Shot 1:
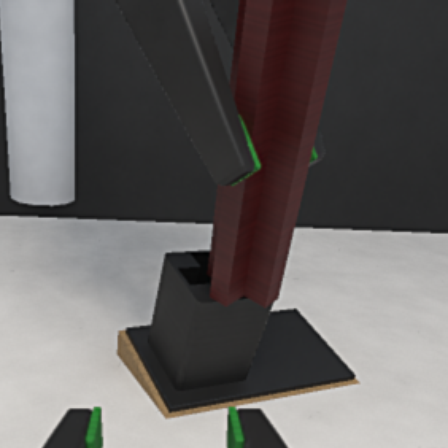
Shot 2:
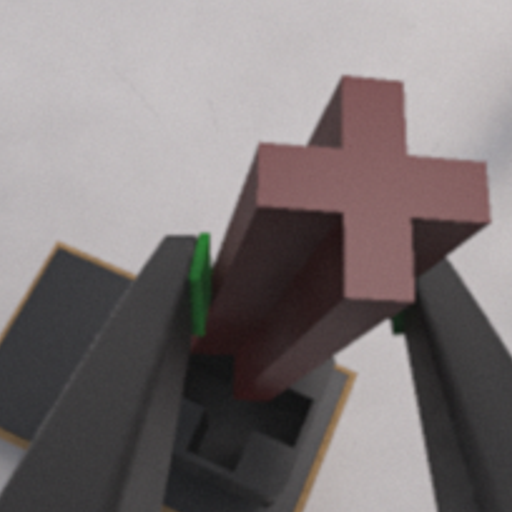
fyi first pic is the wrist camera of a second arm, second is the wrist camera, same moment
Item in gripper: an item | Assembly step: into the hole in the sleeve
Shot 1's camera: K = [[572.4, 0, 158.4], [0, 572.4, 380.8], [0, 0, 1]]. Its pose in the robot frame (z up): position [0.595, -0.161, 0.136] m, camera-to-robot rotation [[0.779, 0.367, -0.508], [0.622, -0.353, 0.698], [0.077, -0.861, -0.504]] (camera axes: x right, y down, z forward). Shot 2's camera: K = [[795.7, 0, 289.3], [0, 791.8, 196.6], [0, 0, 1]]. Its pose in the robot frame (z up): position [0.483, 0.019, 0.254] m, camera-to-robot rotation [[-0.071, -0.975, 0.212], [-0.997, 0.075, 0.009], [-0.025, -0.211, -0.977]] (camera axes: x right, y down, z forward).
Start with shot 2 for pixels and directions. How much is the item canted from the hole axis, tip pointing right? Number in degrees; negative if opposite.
-7
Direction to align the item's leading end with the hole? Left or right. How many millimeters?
2.7 mm left
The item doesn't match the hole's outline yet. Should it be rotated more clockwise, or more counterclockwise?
It should be rotated more clockwise.
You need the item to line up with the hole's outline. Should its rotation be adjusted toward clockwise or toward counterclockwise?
It should be adjusted toward clockwise.
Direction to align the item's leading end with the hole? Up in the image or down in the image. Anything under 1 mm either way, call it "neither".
Down
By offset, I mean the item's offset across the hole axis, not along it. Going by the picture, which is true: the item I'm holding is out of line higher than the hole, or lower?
higher
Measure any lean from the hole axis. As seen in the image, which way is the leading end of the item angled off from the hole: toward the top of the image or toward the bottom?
top
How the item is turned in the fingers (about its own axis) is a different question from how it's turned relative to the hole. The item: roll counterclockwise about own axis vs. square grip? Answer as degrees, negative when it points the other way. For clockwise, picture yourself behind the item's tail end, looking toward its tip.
-1
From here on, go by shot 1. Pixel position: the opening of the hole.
x=219, y=273
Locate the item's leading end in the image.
x=242, y=286
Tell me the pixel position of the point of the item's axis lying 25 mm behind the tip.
x=251, y=230
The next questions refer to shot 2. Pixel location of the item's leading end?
x=252, y=338
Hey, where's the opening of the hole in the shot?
x=240, y=394
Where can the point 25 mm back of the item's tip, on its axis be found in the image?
x=269, y=317
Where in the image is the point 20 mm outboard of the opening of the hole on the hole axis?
x=241, y=378
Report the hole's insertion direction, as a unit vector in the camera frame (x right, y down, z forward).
[-0.07, 0.41, 0.91]
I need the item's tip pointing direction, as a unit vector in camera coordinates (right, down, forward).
[-0.19, 0.35, 0.92]
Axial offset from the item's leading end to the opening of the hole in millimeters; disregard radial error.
2.2 mm
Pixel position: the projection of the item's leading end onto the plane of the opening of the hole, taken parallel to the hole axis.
x=252, y=340
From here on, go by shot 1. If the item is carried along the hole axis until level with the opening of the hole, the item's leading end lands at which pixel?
x=240, y=291
